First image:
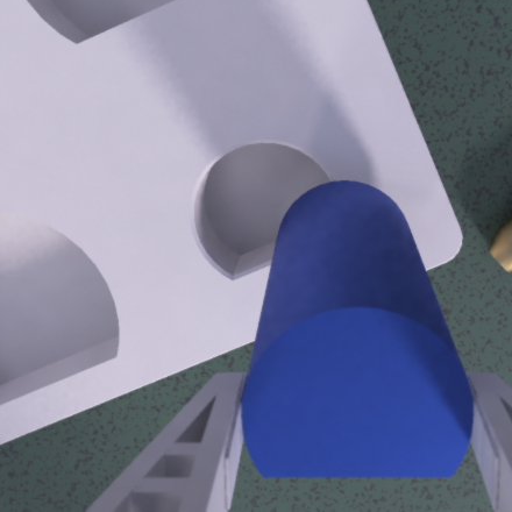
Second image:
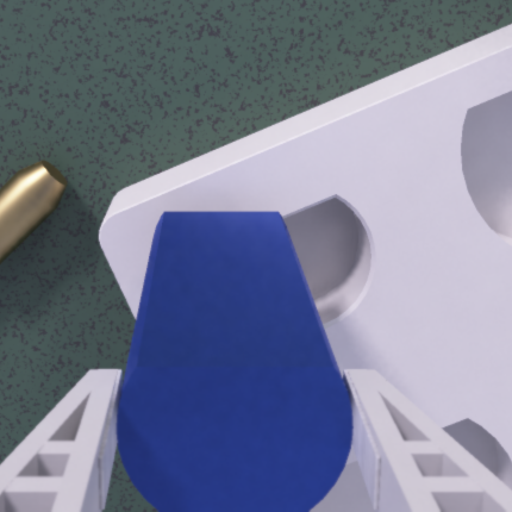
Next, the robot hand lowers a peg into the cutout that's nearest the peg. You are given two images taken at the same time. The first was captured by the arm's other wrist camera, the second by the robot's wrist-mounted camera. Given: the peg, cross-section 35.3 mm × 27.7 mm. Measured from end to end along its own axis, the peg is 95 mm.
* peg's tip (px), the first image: x=344, y=246
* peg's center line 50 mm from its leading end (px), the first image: x=349, y=313
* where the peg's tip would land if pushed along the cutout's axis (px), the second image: x=220, y=239
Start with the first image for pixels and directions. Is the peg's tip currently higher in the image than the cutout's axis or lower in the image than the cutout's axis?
lower
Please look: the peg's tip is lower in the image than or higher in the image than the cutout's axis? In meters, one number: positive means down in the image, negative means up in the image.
0.0060
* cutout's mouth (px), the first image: x=266, y=215
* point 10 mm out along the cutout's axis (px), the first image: x=263, y=224
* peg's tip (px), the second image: x=221, y=249
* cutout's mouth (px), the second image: x=298, y=261
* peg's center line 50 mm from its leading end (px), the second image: x=226, y=320
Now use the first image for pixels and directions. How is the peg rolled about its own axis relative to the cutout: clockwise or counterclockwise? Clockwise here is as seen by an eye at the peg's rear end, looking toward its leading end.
clockwise
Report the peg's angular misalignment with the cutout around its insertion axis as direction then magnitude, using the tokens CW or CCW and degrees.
CW 23
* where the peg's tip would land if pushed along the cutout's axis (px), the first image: x=343, y=237
